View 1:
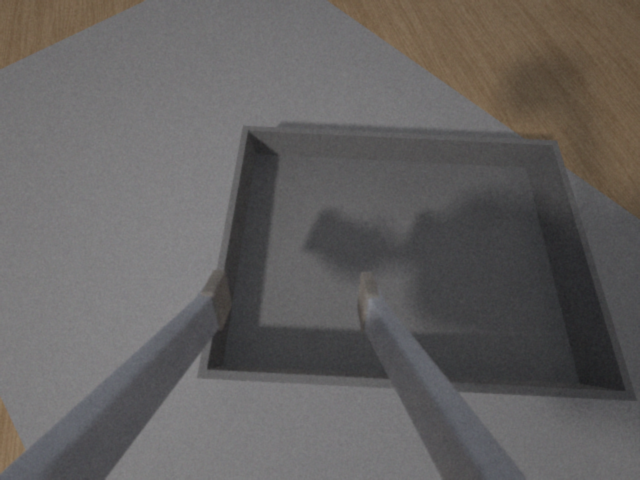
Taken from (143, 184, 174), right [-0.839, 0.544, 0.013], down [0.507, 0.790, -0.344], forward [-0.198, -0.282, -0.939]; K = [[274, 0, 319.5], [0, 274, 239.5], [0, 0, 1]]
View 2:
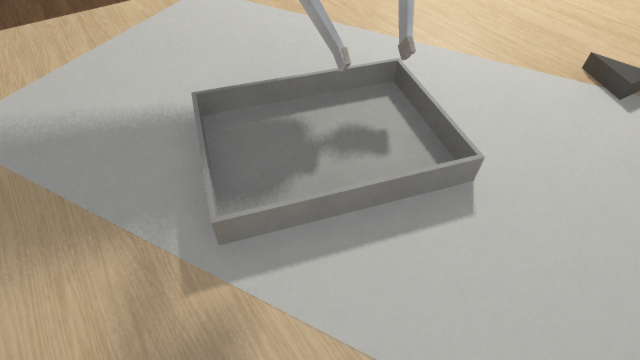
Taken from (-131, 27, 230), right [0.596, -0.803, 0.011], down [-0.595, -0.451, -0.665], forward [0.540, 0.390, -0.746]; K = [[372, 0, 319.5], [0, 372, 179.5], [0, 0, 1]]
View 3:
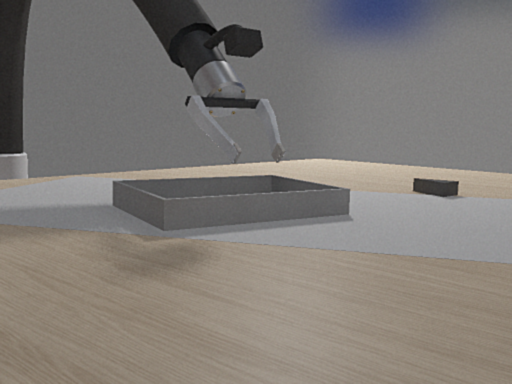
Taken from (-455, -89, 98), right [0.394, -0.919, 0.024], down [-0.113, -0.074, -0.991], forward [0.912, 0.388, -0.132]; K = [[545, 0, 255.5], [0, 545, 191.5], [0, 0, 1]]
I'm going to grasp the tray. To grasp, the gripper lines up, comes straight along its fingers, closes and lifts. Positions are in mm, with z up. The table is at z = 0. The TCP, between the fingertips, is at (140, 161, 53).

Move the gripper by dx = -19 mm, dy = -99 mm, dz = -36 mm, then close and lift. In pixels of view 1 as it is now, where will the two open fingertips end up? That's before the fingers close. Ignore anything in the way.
(204, 160) and (288, 161)

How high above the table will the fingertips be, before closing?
17 mm

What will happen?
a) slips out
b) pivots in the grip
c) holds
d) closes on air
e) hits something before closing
c

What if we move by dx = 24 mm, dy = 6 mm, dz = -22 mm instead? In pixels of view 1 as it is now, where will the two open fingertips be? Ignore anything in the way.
(202, 333) and (318, 334)

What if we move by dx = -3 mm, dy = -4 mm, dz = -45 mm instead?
(252, 293) and (347, 295)

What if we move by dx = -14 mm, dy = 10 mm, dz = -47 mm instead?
(280, 304) and (375, 305)

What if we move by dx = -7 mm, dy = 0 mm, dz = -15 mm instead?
(250, 286) and (365, 287)
